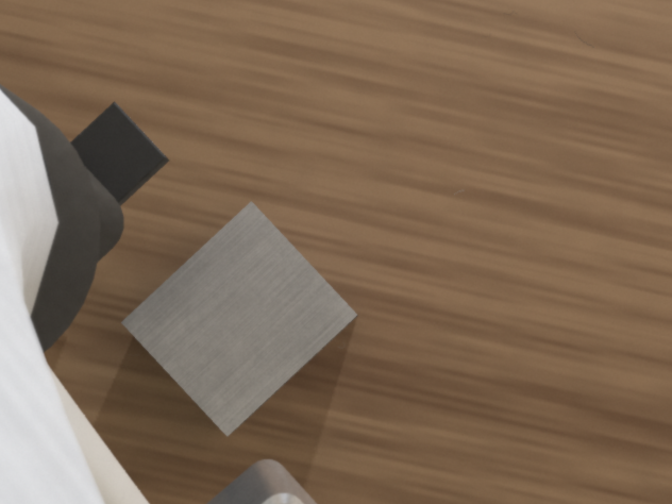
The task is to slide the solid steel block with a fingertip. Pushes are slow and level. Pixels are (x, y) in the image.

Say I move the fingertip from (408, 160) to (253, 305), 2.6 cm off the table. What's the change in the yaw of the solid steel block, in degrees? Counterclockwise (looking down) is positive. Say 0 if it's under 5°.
0
